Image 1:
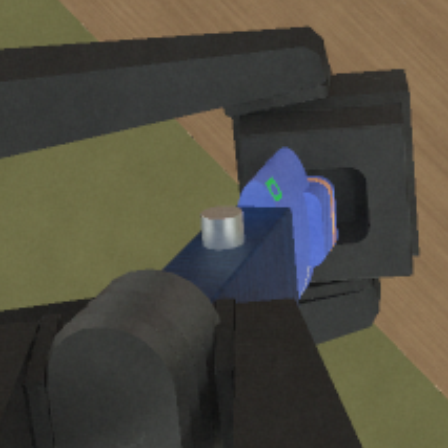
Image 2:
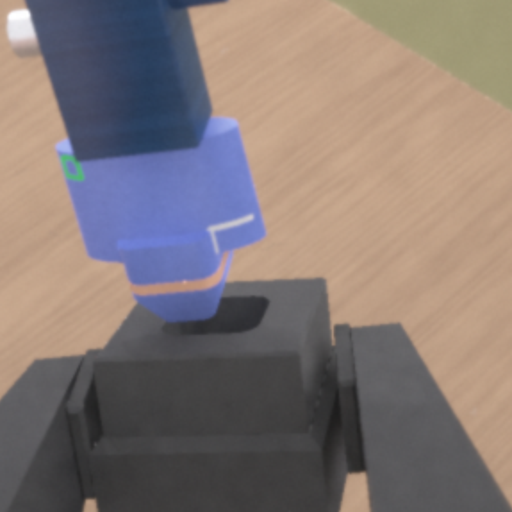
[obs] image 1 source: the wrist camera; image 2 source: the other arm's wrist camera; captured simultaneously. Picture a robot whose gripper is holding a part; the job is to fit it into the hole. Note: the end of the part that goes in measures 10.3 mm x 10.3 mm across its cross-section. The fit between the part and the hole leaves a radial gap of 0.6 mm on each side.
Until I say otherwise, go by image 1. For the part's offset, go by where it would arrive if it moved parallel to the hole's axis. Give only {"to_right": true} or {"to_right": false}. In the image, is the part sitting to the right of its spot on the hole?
{"to_right": false}
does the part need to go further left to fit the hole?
no
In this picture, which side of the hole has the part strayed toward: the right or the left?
It has strayed toward the left.
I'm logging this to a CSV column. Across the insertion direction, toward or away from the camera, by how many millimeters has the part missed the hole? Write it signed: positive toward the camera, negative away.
1.7
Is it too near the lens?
Yes
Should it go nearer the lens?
No
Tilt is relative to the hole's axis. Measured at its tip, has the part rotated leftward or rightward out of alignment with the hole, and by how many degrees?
Rightward, 15°
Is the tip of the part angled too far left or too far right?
Too far right
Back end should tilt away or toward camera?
away
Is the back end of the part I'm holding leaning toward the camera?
Yes.
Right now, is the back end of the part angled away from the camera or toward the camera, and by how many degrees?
Toward the camera, 2 degrees
